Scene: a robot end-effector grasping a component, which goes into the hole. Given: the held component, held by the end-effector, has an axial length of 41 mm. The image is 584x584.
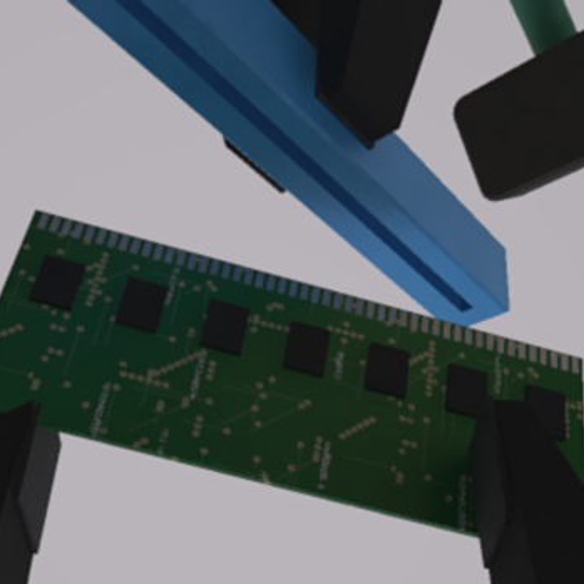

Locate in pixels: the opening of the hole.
[311, 167]
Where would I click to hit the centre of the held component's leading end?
[314, 287]
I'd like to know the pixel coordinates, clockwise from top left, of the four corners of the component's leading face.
[50, 212], [568, 353], [564, 358], [50, 219]
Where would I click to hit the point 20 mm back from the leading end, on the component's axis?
[299, 377]
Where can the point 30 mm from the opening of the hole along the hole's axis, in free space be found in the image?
[303, 320]
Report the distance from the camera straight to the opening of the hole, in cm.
15.6 cm
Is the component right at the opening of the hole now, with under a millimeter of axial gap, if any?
No
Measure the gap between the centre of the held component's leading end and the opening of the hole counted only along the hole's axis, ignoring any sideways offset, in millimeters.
11.4
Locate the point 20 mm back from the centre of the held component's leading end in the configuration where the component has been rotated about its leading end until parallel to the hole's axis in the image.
[310, 386]
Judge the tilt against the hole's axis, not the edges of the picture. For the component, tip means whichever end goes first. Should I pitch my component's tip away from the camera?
No.
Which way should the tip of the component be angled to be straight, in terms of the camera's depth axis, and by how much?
Toward the camera, 7°
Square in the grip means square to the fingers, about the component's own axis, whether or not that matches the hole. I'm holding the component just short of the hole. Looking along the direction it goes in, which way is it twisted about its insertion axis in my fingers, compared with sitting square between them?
Clockwise
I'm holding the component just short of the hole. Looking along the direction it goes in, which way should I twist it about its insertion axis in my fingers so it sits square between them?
Counterclockwise
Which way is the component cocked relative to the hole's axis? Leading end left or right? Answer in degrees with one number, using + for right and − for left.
+5
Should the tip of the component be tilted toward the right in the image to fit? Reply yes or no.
no
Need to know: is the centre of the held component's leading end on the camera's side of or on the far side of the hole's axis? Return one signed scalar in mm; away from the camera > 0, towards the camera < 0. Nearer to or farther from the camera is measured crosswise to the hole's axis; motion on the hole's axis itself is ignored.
+17.2
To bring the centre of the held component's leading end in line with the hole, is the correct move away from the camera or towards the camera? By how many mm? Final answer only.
17.2 mm towards
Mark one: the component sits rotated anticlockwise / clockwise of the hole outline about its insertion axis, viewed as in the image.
anticlockwise
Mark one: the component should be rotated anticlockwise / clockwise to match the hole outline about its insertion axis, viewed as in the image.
clockwise
